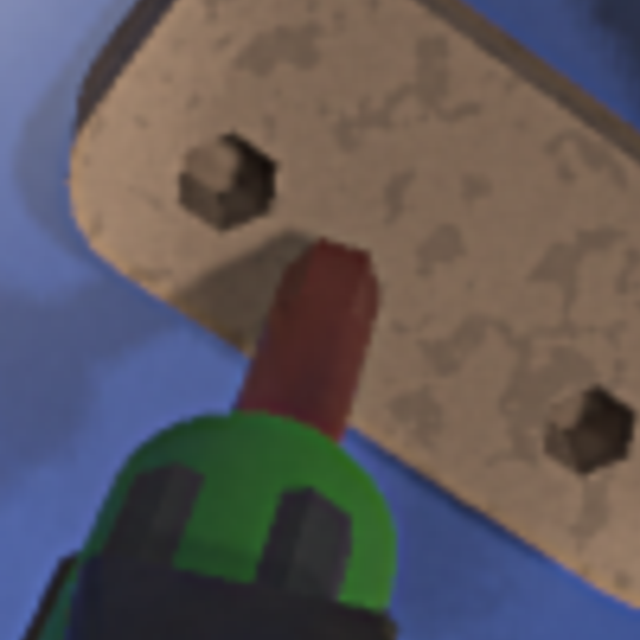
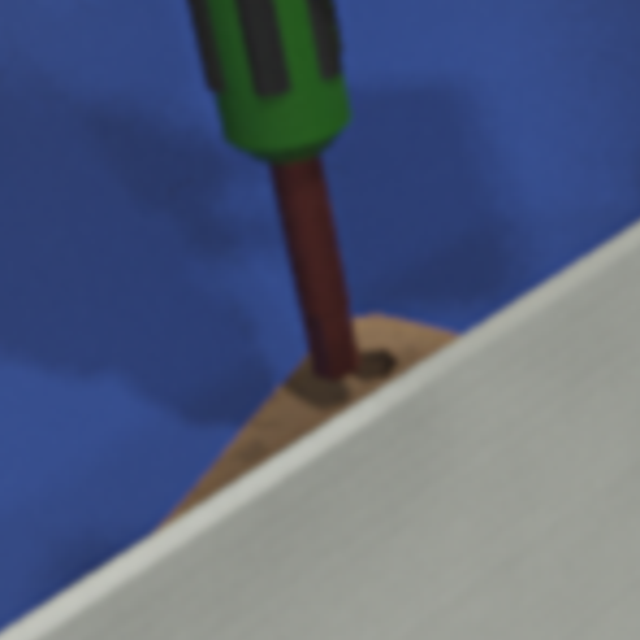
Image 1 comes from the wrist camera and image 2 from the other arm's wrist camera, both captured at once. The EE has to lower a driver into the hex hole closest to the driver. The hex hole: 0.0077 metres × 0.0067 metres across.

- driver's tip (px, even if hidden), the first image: [334, 280]
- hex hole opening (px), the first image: [227, 183]
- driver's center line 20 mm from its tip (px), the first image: [290, 416]
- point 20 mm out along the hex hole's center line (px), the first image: [237, 292]
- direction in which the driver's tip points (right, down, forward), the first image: [0.23, -0.36, 0.90]
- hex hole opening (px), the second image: [372, 364]
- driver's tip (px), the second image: [337, 370]
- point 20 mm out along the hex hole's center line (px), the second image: [356, 247]
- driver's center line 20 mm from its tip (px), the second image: [310, 235]
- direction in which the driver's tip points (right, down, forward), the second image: [0.11, 0.85, 0.52]
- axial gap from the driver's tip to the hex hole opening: 5.7 mm
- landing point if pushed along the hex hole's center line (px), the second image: [342, 402]
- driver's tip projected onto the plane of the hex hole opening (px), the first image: [328, 250]
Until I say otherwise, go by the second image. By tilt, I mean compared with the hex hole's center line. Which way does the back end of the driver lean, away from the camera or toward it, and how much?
Away from the camera, 11.7 degrees.
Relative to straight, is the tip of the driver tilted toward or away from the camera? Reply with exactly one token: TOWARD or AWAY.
TOWARD
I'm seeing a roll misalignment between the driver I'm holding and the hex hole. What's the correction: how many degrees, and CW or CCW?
22.3° CW
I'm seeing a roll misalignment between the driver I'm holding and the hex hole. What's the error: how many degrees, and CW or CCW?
22.3° CCW
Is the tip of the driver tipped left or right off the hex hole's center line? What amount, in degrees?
2.9° right
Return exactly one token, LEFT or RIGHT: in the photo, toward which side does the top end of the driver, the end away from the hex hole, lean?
LEFT
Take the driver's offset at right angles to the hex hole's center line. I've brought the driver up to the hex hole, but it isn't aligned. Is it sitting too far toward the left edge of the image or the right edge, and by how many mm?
The left edge, 4.8 mm
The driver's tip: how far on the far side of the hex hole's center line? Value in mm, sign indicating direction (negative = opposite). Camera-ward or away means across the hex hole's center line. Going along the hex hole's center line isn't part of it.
-7.4
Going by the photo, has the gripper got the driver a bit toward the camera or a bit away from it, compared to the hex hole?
A bit toward the camera, 7.4 mm.
